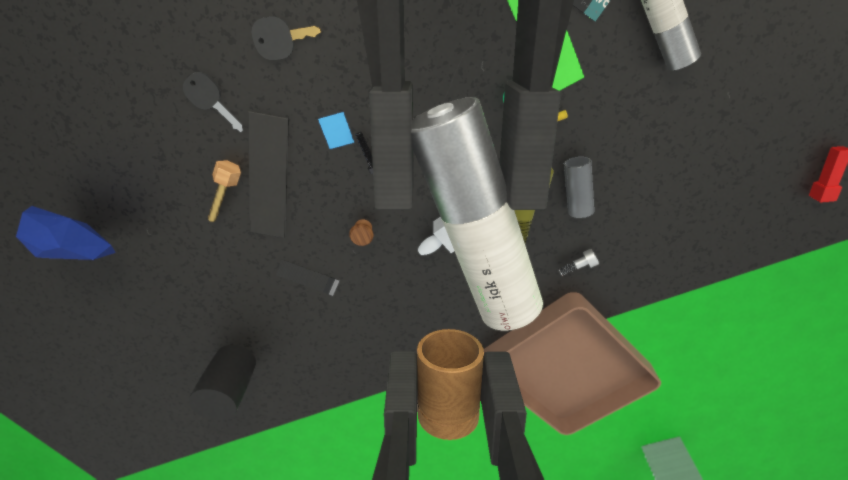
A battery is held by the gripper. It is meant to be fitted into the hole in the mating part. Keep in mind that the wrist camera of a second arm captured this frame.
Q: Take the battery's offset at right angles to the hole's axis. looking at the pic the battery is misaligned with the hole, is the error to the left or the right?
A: to the right
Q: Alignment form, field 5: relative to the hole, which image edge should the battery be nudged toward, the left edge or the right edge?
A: Left edge
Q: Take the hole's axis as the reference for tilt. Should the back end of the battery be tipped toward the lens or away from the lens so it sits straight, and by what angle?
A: Away from the lens, 7°
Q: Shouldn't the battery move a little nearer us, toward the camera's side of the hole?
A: No
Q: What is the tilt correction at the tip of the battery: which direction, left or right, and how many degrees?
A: Left, 20°
